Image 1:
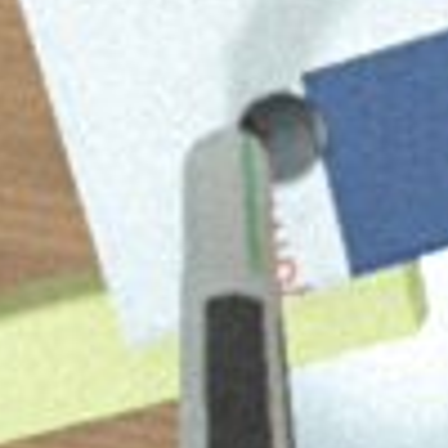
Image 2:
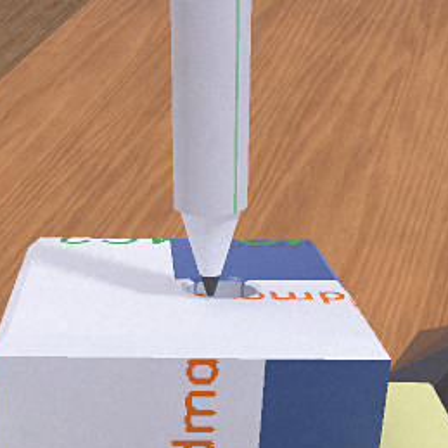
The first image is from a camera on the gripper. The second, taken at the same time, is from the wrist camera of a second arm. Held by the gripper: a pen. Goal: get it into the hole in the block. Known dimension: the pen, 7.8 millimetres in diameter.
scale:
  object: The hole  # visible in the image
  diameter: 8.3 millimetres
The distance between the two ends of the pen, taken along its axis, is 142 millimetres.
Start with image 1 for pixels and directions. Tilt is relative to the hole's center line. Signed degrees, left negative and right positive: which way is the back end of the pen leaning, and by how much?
-3.5°
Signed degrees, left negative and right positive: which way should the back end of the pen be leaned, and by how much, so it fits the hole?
+3.5°
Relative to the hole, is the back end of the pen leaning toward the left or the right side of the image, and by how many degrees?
Toward the left side, 3.5 degrees
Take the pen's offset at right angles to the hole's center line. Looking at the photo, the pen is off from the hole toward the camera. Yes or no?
Yes
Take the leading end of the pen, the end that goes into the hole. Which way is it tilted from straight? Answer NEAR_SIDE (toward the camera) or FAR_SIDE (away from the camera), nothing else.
FAR_SIDE
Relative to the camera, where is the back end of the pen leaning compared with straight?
Toward the camera
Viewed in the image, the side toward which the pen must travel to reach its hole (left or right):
Right
